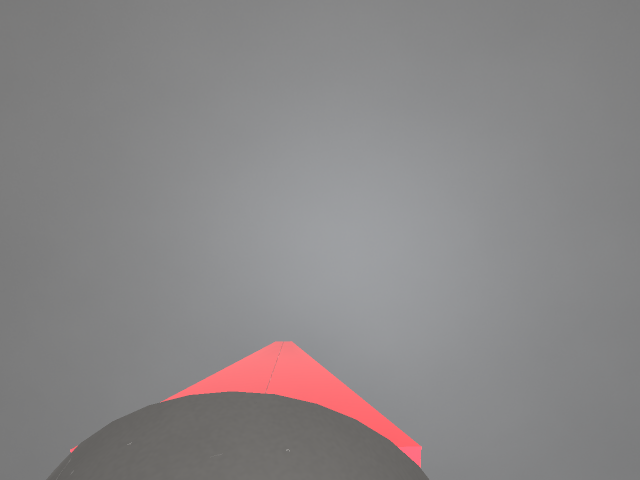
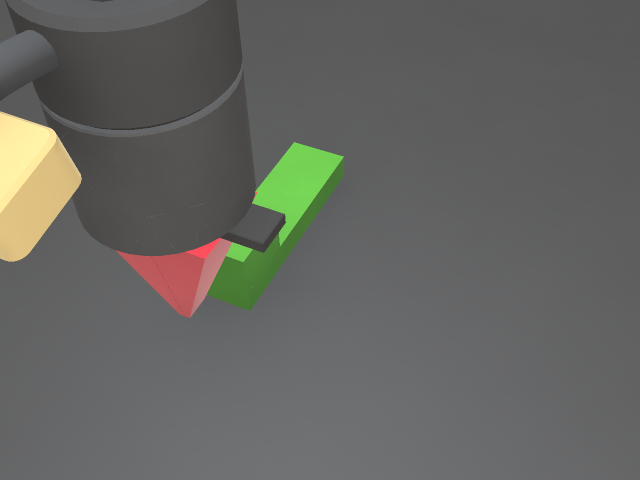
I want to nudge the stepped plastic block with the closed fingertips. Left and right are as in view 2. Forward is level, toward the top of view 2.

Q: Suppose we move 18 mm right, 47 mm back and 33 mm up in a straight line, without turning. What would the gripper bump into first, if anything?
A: Nothing
